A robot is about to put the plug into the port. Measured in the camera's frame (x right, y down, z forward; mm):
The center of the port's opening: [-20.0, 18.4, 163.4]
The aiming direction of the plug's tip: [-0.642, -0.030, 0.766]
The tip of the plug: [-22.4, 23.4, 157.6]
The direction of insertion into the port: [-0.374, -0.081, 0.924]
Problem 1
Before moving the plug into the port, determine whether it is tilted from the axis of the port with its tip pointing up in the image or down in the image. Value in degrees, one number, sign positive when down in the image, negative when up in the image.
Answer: 2
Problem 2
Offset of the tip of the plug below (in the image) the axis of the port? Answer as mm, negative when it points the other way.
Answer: 4.5
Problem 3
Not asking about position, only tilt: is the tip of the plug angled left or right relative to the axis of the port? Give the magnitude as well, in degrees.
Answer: left, 18°
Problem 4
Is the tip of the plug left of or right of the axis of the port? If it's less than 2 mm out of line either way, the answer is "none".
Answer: left
